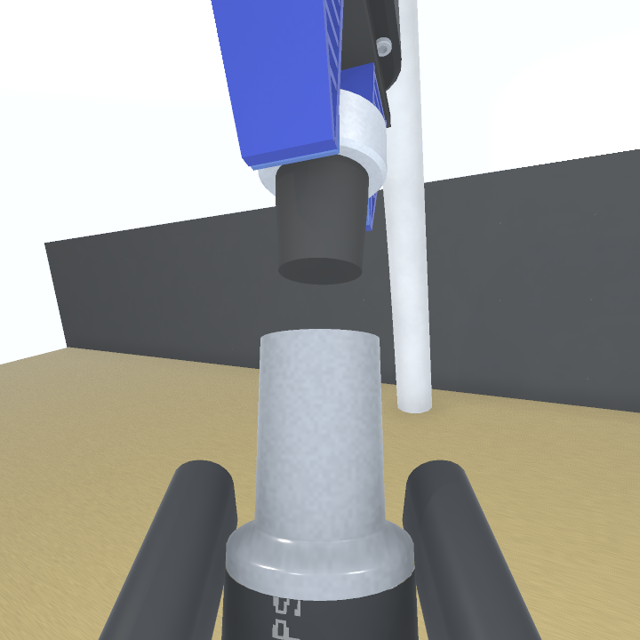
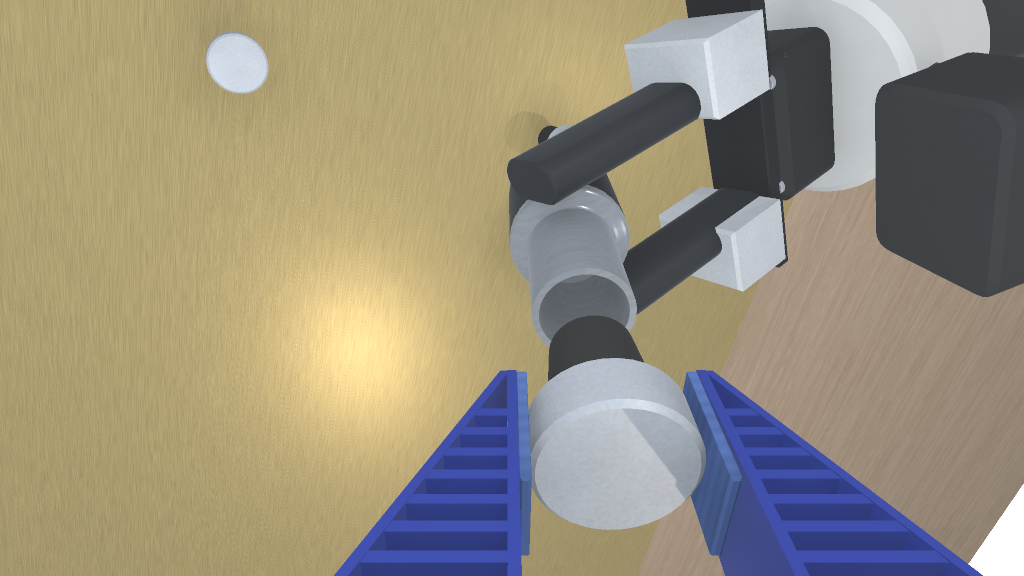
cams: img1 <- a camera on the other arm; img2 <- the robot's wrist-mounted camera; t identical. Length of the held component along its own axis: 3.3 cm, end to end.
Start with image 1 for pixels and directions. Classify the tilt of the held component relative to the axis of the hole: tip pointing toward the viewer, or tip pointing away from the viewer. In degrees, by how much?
0 degrees
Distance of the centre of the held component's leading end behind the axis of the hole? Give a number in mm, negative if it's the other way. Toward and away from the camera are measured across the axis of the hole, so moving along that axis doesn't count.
0.1
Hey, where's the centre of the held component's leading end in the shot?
(320, 272)
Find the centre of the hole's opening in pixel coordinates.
(320, 340)
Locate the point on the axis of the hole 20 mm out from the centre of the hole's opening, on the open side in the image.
(320, 247)
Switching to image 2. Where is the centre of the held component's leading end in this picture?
(591, 351)
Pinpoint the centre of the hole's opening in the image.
(584, 314)
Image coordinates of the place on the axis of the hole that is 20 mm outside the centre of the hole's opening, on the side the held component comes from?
(595, 368)
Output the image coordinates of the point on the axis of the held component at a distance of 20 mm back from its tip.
(605, 416)
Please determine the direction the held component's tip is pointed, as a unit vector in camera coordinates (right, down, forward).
[0.00, -0.48, 0.88]
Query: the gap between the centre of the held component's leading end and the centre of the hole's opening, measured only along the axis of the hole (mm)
14.3
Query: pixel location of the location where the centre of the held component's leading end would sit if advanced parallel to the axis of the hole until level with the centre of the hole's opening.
(583, 314)
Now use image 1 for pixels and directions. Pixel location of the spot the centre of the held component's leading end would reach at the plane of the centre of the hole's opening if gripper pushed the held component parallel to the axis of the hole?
(320, 340)
